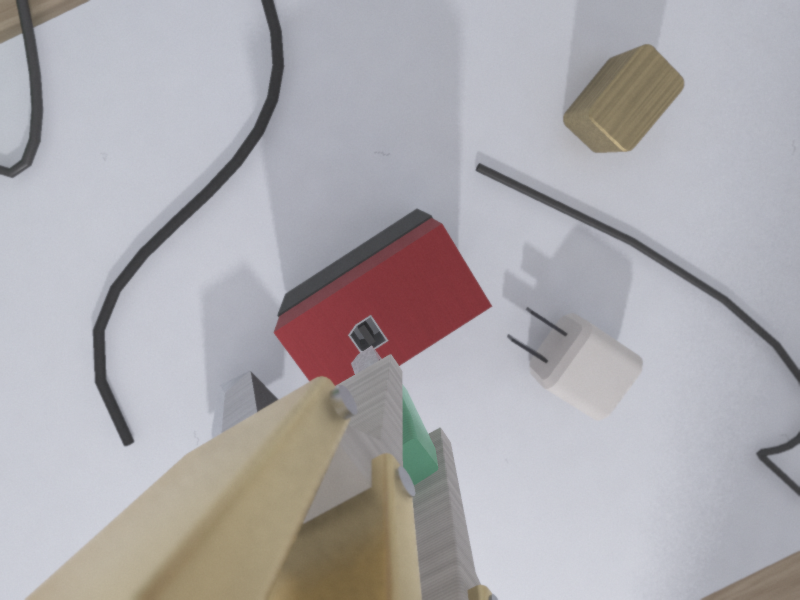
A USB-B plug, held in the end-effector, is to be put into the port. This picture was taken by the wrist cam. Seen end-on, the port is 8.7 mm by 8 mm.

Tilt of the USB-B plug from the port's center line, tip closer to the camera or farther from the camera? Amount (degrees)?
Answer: 13 degrees closer
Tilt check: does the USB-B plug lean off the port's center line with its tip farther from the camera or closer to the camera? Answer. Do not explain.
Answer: Closer
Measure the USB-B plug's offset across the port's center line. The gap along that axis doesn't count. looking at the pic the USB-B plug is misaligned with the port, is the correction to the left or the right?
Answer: to the right
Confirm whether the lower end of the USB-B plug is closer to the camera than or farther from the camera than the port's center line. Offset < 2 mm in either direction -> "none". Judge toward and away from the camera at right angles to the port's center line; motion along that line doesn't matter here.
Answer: none
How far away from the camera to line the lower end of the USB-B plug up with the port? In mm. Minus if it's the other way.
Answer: -1.5
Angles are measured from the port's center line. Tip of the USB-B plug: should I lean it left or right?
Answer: Right.
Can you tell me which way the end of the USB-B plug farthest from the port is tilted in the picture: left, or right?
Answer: Right
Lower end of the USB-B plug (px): [367, 362]
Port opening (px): [367, 336]
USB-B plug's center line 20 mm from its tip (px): [385, 406]
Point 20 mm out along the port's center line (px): [371, 357]
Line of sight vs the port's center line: 17 degrees
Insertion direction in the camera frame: [-0.12, -0.23, 0.97]
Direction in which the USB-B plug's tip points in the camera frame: [-0.26, -0.42, 0.87]
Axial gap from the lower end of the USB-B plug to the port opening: 19.0 mm
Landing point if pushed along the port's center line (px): [363, 341]
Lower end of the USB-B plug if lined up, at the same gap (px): [371, 356]
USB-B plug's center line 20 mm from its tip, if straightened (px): [373, 391]
